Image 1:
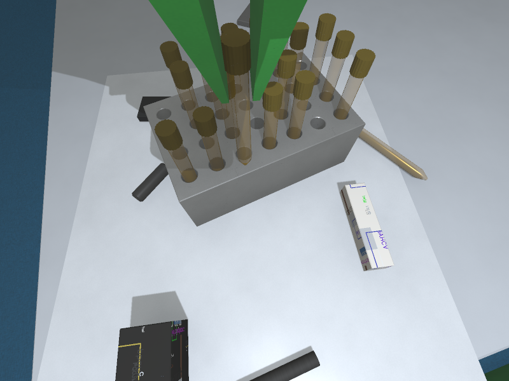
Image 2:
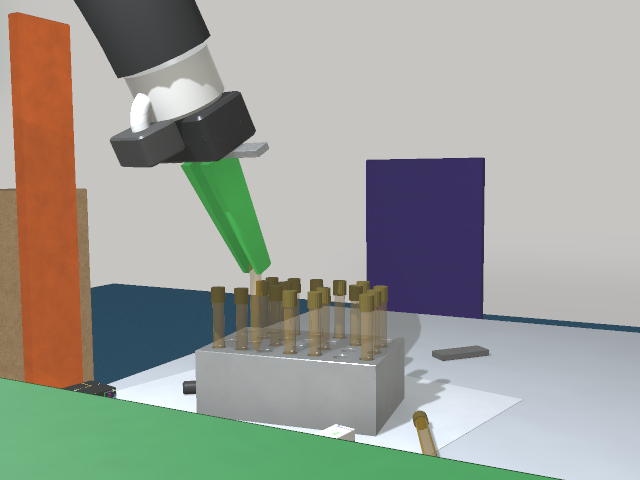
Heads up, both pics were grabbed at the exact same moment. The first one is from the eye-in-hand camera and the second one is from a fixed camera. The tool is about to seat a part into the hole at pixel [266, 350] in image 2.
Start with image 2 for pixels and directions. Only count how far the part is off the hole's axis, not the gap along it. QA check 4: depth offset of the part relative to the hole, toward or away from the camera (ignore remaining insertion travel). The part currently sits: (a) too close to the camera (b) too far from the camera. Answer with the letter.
a
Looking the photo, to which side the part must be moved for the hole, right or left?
Right
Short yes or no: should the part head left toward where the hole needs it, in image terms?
No
